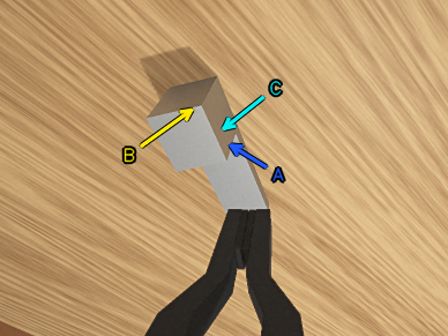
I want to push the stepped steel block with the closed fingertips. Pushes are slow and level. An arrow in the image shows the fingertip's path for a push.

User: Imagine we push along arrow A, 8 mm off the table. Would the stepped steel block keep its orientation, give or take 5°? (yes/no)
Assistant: no
